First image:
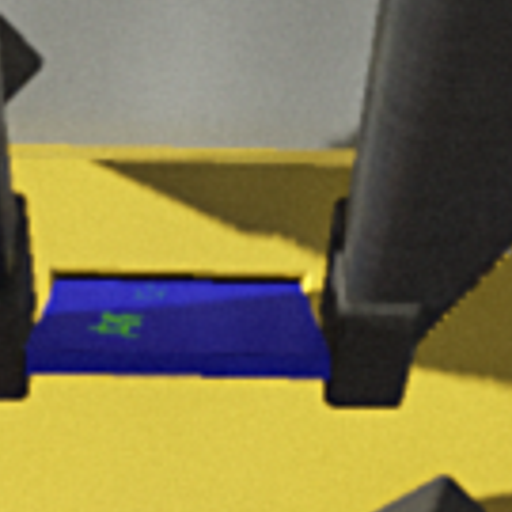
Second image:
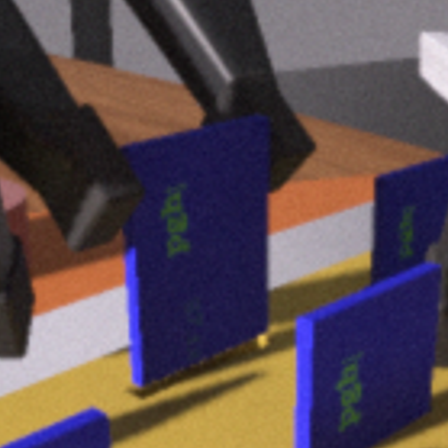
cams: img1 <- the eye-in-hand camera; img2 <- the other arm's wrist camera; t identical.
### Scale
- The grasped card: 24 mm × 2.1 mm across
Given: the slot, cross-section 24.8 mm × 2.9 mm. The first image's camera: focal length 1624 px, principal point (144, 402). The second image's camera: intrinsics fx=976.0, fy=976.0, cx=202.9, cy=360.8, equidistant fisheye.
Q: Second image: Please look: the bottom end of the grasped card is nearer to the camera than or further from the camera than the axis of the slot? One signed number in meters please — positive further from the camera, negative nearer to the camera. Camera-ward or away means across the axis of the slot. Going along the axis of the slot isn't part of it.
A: -0.0002
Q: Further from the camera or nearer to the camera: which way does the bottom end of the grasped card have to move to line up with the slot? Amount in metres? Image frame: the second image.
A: further, 0.0002 m
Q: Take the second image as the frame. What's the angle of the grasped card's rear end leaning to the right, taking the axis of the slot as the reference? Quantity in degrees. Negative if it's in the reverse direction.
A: 0.0
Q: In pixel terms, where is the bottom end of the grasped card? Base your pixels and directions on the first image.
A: (178, 293)
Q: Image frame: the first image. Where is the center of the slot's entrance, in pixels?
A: (179, 289)
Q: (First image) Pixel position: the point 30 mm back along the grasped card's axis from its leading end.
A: (177, 359)
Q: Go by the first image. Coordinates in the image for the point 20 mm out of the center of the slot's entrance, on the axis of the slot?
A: (179, 329)
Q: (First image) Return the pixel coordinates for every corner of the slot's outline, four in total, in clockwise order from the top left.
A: (54, 272), (306, 277), (305, 306), (54, 300)
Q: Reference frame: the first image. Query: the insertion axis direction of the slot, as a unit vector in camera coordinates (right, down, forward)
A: [0.02, -0.24, 0.97]
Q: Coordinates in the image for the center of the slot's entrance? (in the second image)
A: (204, 364)
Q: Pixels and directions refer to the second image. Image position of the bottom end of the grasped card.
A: (204, 356)
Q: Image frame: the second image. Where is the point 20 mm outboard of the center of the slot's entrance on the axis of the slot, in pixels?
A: (200, 227)
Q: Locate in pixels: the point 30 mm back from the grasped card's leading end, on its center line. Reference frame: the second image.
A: (198, 144)
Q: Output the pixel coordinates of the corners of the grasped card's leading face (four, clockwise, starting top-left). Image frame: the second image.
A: (132, 383), (258, 329), (269, 333), (142, 388)
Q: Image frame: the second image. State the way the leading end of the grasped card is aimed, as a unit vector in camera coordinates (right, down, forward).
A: [0.03, 0.90, 0.44]
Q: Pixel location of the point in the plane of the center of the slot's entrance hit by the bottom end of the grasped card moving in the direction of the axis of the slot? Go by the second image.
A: (204, 364)
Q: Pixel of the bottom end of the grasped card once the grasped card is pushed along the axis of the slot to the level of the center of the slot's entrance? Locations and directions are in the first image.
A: (178, 290)
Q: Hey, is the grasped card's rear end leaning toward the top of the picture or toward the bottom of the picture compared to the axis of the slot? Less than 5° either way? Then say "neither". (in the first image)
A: neither
